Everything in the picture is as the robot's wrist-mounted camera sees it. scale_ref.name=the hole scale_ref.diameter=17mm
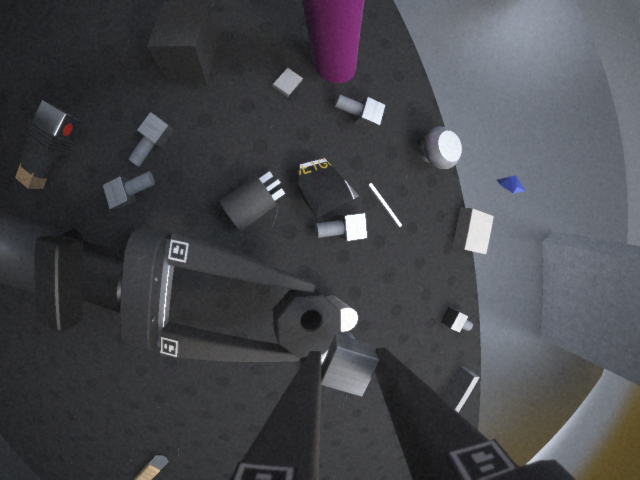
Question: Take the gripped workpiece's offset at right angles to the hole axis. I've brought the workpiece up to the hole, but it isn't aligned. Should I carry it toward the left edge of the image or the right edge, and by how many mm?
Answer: The left edge, 19.3 mm

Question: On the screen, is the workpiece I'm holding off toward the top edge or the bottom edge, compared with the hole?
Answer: bottom

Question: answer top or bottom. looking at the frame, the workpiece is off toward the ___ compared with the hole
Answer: bottom

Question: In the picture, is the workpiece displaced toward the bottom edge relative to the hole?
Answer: Yes

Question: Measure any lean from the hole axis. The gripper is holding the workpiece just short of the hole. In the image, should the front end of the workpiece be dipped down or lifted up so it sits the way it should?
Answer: up

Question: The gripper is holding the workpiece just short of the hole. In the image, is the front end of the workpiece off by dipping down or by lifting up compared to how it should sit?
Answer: down

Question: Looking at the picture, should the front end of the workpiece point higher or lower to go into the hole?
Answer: higher

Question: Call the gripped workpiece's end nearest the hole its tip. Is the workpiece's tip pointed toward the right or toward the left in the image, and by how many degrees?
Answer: Toward the right, 17°
